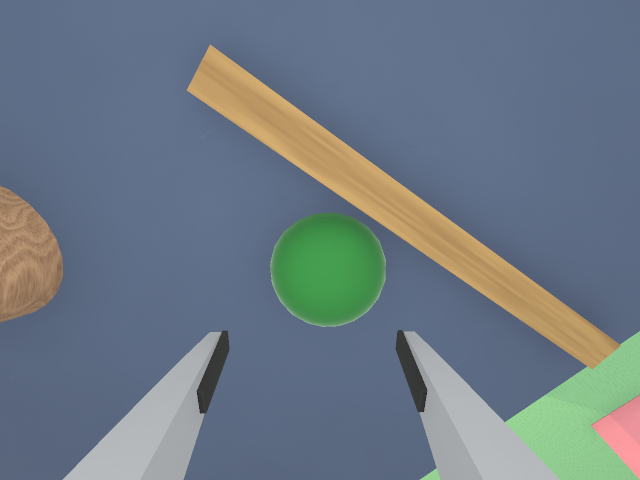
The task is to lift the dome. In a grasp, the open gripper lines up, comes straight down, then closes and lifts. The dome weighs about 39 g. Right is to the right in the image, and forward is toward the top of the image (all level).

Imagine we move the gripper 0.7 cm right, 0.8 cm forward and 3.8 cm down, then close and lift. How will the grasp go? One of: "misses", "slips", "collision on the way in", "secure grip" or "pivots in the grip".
slips
